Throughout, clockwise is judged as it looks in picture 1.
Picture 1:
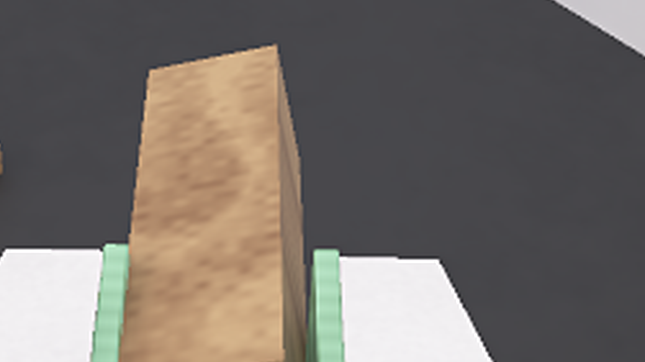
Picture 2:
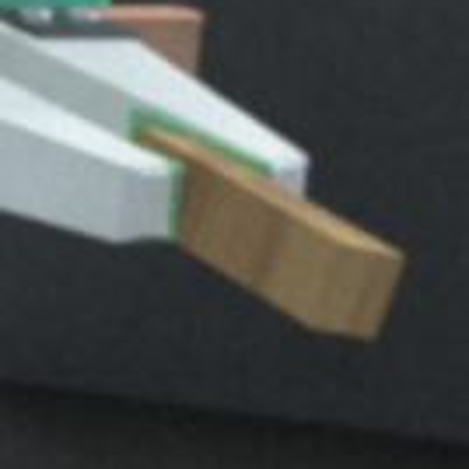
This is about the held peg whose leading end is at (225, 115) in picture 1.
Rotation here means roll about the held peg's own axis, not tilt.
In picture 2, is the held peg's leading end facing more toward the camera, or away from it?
Toward
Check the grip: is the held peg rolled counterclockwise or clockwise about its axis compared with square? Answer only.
Counterclockwise
